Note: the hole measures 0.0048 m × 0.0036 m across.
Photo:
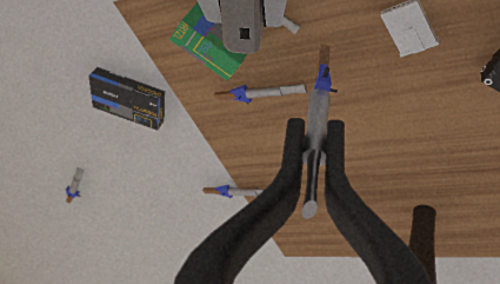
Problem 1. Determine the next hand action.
Twist the gripped part 10 degrees counterclockwise, as seen from its tail end. Shift the gripped part 28.4 mm left and 7.7 mm away from the camera. Then guide it straight in.
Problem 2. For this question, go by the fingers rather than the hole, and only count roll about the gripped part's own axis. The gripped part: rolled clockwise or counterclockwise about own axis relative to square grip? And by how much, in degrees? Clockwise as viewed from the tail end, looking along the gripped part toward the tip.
13 degrees clockwise
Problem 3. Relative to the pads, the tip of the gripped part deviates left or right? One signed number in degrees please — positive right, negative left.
1
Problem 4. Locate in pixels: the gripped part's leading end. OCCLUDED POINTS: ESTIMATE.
[323, 49]
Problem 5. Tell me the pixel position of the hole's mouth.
[244, 33]
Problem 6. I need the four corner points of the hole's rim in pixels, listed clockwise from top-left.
[239, 27], [249, 28], [249, 39], [240, 38]
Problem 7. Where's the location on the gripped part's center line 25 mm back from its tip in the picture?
[319, 97]
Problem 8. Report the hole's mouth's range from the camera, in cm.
17.6 cm
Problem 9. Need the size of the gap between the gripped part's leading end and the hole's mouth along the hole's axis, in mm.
10.9
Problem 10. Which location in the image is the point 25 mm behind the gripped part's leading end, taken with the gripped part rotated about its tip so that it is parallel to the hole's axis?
[320, 97]
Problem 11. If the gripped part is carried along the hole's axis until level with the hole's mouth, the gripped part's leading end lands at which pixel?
[325, 32]
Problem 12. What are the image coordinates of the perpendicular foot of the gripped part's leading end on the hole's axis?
[239, 51]
